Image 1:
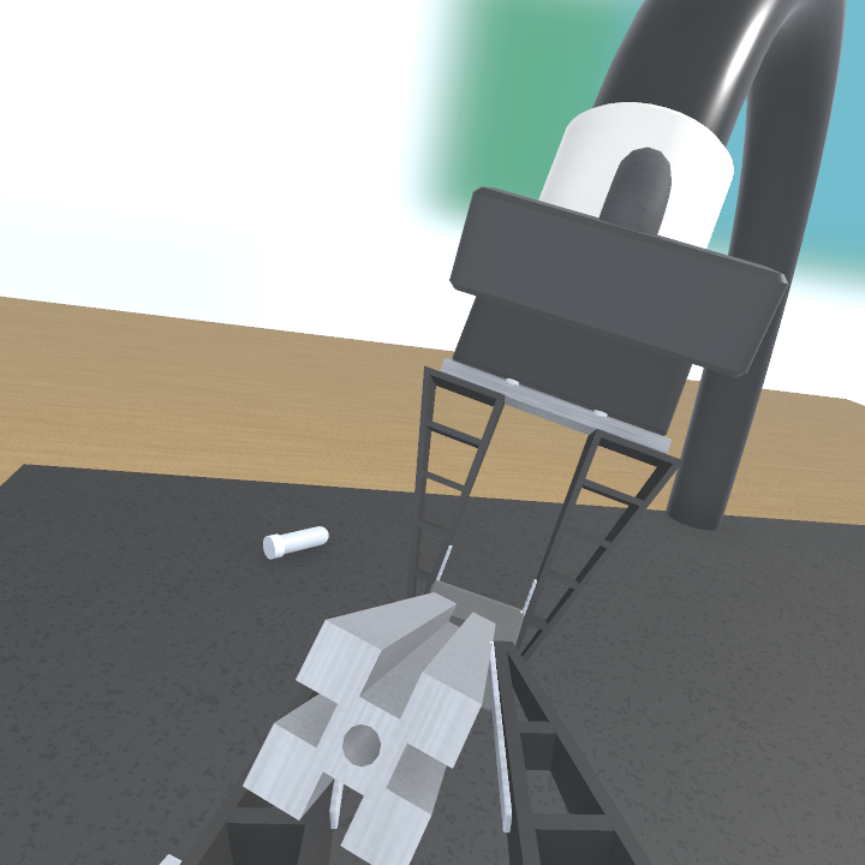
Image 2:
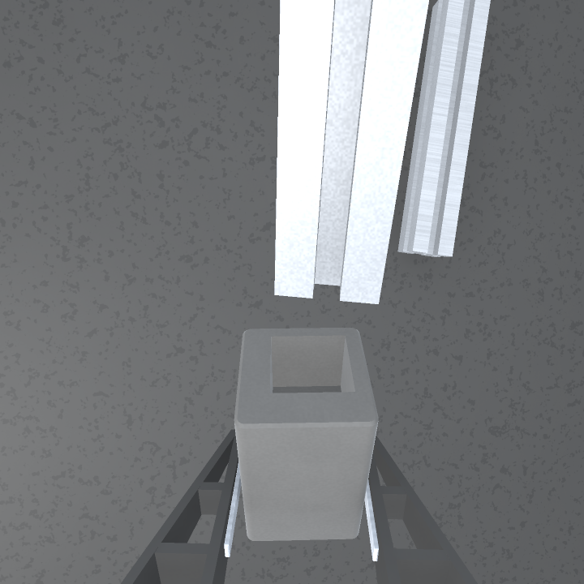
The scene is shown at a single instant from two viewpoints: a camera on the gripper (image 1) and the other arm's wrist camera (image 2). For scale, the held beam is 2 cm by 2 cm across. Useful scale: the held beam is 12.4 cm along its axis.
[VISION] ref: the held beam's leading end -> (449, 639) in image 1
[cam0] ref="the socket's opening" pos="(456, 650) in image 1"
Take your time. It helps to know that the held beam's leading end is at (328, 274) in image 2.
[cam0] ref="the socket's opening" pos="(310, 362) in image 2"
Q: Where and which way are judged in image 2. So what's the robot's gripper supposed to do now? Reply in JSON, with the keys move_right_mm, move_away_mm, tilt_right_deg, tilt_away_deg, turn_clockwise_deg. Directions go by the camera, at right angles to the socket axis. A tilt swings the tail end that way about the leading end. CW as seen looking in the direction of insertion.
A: {"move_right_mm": -3.2, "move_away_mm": 3.8, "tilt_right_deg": -2, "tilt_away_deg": -4, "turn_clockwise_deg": -7}

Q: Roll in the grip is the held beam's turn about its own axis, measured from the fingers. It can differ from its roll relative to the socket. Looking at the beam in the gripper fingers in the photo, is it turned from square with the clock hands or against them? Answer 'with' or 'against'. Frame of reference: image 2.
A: with

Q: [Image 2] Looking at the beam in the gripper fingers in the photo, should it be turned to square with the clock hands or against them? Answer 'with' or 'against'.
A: against
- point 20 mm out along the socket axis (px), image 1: (455, 654)
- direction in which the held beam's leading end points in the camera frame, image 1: [0.11, 0.21, 0.97]
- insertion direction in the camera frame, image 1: [0.05, 0.25, 0.97]
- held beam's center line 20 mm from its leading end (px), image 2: (336, 181)
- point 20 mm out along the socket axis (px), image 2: (312, 299)
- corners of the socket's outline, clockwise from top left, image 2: (271, 336), (345, 335), (355, 391), (269, 393)
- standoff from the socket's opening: 29.6 mm
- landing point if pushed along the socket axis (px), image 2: (322, 373)
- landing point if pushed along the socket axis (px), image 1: (452, 635)

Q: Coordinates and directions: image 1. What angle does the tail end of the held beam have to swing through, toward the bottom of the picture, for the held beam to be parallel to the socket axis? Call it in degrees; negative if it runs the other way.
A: -3

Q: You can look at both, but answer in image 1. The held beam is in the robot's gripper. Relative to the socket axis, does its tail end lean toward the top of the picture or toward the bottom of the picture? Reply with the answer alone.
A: down
